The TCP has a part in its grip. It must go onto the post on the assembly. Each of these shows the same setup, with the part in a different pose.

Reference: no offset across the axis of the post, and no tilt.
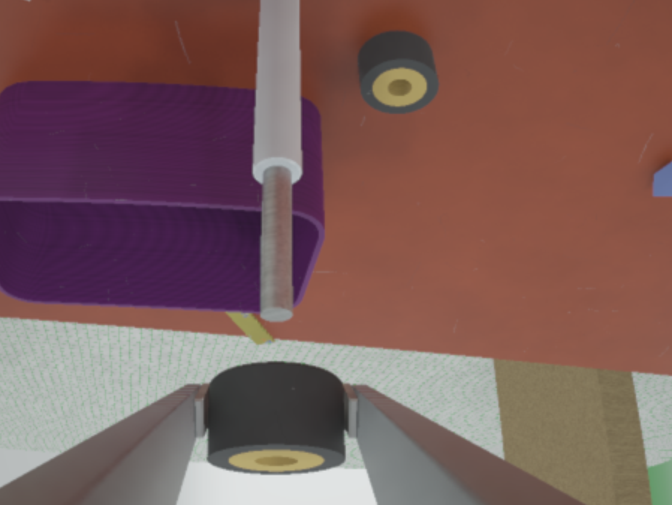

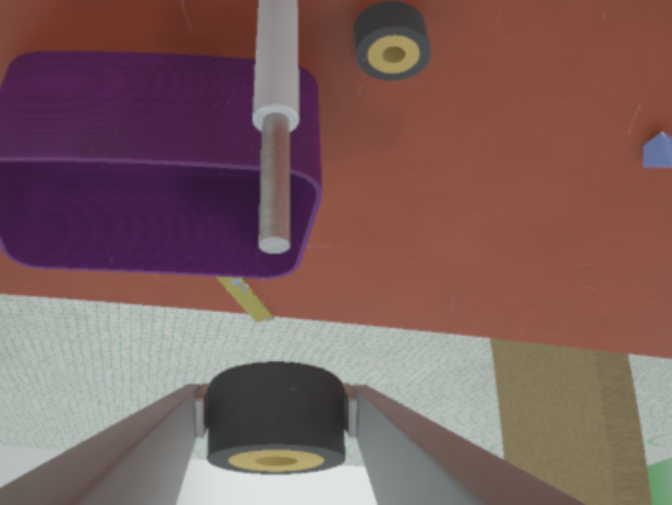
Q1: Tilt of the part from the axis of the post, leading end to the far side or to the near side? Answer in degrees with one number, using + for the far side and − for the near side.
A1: 0
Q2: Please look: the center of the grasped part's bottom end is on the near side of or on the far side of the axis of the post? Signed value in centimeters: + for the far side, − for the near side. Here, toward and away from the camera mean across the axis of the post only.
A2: +0.04
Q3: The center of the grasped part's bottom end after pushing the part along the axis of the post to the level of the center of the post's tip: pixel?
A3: (276, 246)
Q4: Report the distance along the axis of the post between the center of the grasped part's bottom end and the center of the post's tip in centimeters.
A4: 3.84 cm

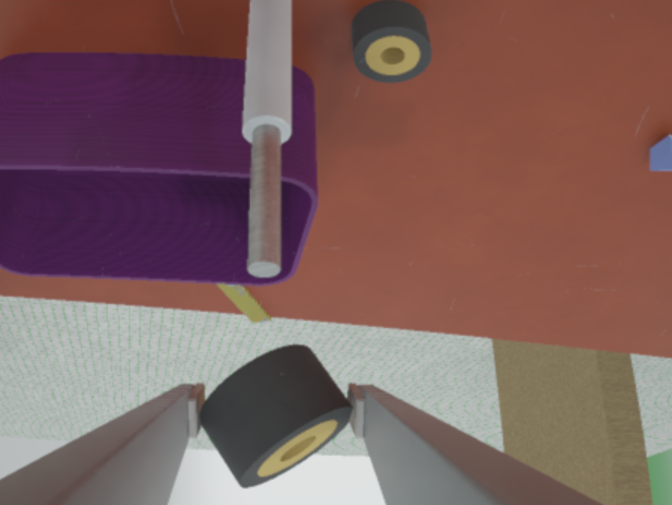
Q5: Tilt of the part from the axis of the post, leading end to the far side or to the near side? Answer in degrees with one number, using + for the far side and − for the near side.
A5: +5
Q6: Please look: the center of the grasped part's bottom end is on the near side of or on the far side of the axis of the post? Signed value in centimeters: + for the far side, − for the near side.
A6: +0.57
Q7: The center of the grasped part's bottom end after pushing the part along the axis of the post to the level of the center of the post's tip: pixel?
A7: (256, 280)
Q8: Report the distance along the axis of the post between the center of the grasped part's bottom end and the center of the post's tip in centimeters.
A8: 2.81 cm

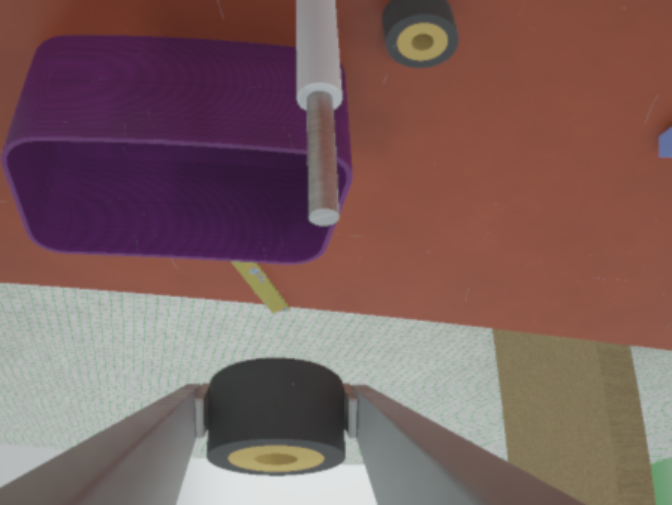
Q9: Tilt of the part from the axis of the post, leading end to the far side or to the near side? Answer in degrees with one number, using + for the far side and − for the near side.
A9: +3
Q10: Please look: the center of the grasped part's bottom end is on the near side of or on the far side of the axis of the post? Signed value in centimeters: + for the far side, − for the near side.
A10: +0.15
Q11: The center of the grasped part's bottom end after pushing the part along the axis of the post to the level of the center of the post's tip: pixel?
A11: (276, 221)
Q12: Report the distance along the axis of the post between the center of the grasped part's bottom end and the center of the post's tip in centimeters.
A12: 4.62 cm

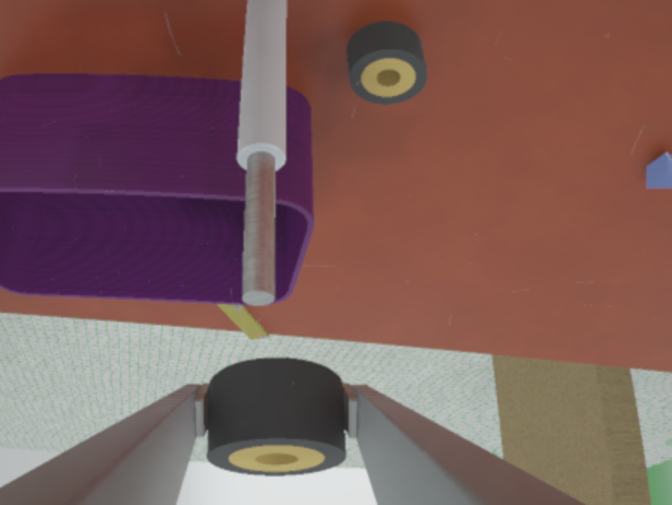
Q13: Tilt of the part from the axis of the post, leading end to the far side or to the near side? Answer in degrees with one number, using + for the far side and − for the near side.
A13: +3
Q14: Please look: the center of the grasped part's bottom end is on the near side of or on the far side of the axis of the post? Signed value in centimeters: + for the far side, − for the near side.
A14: +0.17
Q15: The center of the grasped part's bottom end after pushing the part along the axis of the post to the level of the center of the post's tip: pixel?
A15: (276, 301)
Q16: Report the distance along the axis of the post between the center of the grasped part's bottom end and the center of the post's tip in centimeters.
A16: 2.18 cm
